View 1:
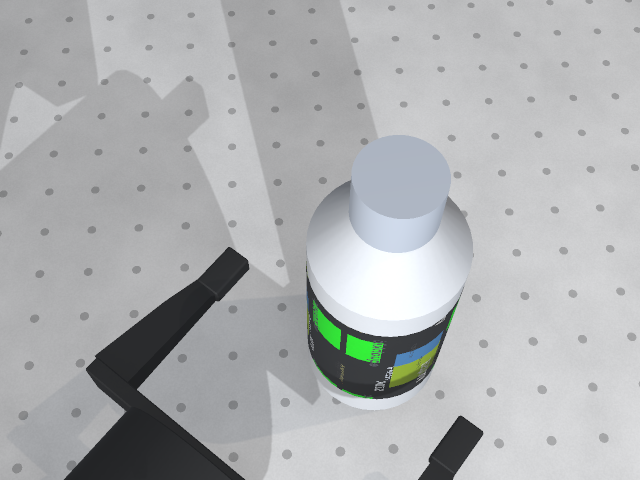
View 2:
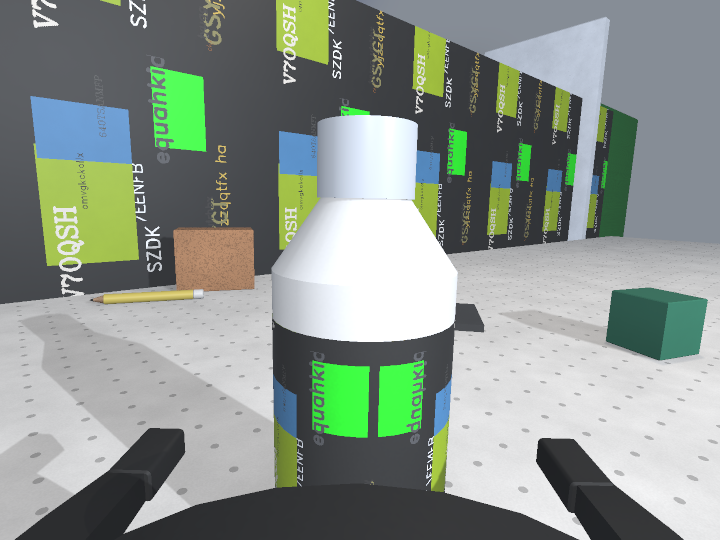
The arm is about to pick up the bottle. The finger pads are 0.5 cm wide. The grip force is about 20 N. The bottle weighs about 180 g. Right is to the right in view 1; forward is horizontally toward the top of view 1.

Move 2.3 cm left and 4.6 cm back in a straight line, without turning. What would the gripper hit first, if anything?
Nothing
